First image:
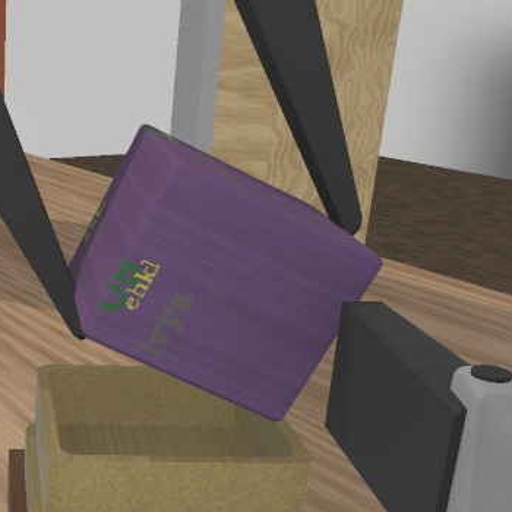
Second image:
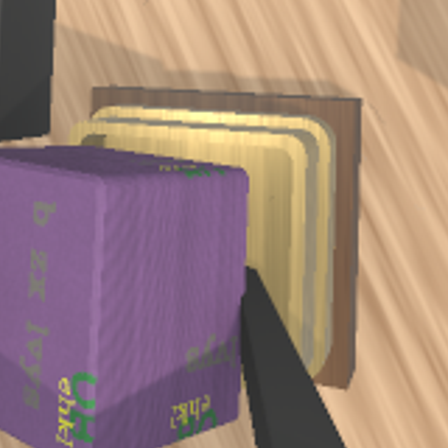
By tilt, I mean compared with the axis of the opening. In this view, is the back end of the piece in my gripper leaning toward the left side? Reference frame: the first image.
No
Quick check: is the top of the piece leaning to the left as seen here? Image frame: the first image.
No.
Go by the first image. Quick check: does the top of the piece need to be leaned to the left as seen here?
Yes.
